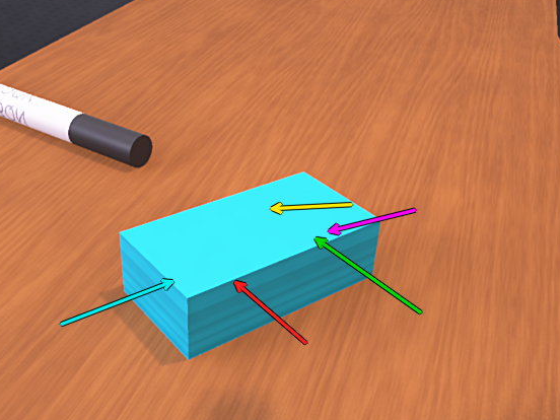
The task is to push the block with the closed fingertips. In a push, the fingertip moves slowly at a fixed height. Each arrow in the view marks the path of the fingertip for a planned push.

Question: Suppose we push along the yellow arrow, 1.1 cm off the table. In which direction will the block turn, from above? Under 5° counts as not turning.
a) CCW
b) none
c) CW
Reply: a
